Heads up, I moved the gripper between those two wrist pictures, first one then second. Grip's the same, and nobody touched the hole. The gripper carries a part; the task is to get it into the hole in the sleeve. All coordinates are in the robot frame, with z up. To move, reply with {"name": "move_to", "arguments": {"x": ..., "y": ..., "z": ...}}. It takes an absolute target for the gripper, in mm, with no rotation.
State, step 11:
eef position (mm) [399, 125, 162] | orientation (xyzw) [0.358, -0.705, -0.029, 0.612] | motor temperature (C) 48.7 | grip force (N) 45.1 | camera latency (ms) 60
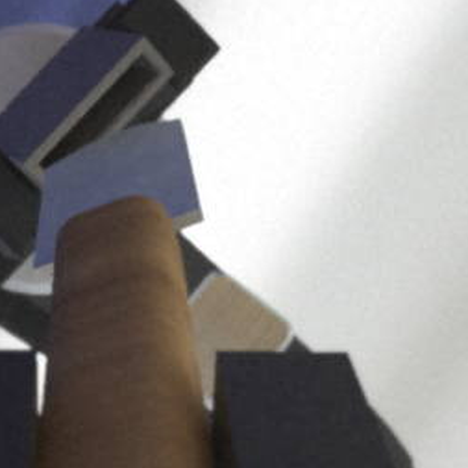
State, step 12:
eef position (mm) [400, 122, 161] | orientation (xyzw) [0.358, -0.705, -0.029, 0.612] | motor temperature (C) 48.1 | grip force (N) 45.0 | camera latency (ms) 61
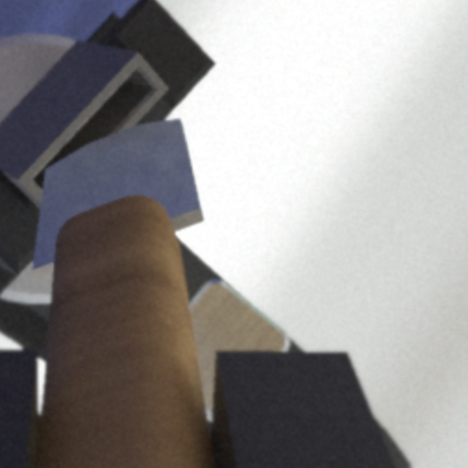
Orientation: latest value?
[0.358, -0.705, -0.029, 0.612]
